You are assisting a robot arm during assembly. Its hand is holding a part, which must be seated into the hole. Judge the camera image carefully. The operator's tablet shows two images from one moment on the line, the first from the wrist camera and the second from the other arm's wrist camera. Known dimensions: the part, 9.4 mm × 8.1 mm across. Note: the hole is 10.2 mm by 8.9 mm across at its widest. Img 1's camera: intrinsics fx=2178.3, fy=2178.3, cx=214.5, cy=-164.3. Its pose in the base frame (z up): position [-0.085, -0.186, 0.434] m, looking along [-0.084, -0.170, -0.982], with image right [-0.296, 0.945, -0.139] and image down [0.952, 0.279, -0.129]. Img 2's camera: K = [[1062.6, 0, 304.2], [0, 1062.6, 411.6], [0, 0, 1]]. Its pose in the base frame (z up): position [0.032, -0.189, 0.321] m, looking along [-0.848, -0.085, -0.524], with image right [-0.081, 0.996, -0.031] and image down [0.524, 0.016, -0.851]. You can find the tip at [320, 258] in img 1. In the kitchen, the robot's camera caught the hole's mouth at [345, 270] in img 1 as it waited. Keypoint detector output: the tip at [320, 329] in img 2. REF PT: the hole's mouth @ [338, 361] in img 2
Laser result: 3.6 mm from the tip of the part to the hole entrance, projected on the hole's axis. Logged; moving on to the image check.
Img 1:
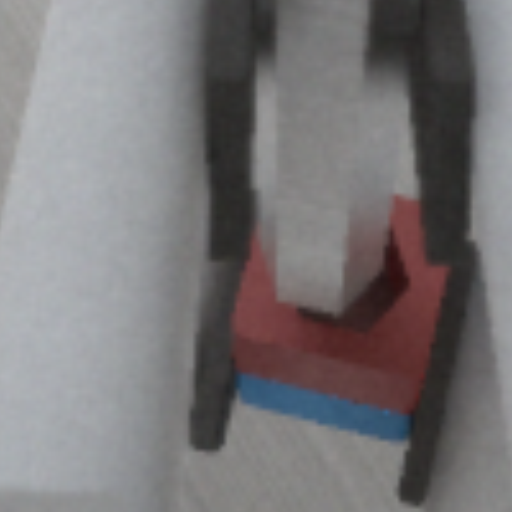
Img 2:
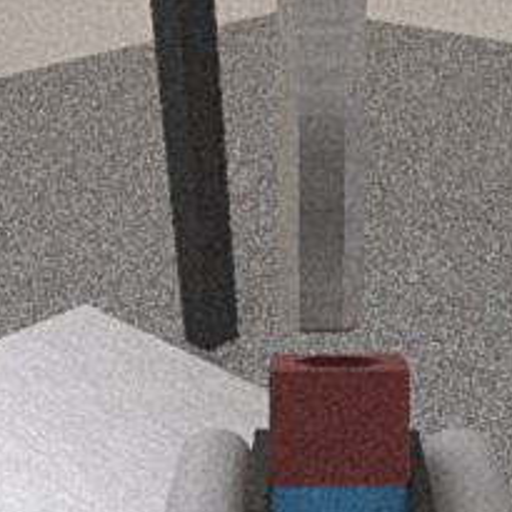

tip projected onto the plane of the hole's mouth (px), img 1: [319, 271]
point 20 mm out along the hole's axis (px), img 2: [339, 175]
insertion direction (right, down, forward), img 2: [0.00, 0.98, 0.19]
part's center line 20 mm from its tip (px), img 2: [320, 141]
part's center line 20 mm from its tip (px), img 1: [325, 174]
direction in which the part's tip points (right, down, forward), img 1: [0.03, 0.45, 0.89]
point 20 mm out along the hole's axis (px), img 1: [353, 189]
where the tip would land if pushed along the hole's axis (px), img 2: [320, 362]
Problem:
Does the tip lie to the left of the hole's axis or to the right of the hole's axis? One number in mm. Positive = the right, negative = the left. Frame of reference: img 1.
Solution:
-2.0
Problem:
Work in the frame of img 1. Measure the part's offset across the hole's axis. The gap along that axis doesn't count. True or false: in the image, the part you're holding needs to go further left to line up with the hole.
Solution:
False
